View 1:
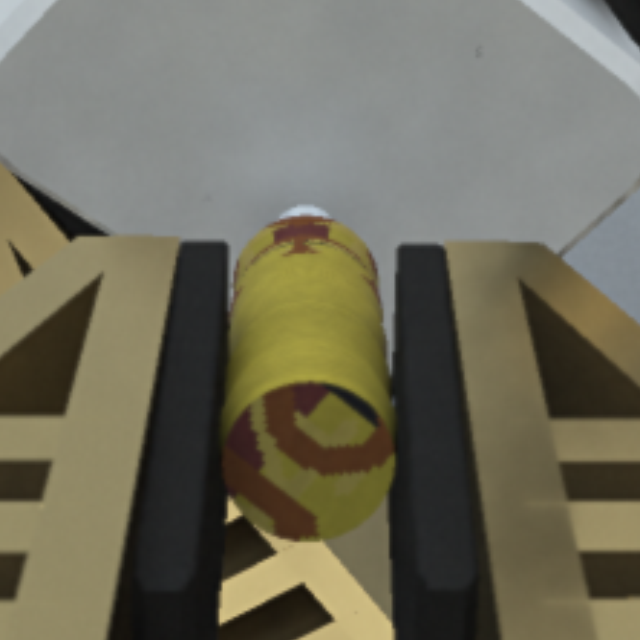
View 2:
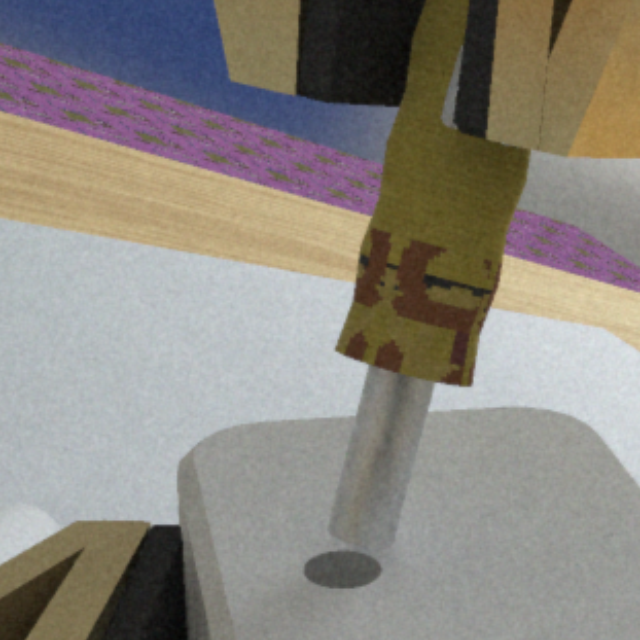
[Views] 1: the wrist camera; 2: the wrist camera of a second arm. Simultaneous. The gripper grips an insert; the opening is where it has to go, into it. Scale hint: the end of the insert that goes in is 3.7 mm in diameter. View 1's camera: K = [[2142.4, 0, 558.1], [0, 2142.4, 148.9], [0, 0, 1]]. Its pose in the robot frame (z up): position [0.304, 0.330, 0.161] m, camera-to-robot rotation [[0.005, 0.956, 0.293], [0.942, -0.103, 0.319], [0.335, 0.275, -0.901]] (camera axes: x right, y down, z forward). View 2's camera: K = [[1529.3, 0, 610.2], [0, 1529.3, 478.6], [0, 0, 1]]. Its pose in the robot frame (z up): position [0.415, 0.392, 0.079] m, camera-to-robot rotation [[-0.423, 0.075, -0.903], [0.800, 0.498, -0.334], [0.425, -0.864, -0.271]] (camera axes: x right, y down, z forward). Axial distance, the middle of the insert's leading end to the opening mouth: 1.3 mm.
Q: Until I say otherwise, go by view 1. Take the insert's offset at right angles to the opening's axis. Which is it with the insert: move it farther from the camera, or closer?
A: Move it farther from the camera, 1.4 mm.
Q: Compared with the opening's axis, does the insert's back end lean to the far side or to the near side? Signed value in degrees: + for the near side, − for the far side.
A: 21
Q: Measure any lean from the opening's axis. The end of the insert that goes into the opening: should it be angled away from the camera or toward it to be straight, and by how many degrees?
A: Toward the camera, 21°
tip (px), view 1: (305, 236)
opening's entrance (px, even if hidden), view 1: (304, 242)
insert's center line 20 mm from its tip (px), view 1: (307, 345)
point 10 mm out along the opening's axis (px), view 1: (303, 351)
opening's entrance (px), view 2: (342, 569)
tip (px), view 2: (359, 538)
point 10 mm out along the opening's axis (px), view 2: (343, 401)
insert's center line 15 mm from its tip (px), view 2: (427, 274)
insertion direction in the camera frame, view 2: [-0.08, 0.90, 0.43]
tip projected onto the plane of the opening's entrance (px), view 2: (359, 560)
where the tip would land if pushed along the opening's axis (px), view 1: (305, 222)
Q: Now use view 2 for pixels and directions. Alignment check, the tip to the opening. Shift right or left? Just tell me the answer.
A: left
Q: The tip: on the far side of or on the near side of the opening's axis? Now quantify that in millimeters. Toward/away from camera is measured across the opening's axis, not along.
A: 1.1 mm to the far side
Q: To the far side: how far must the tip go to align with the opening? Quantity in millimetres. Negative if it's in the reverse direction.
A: -1.1
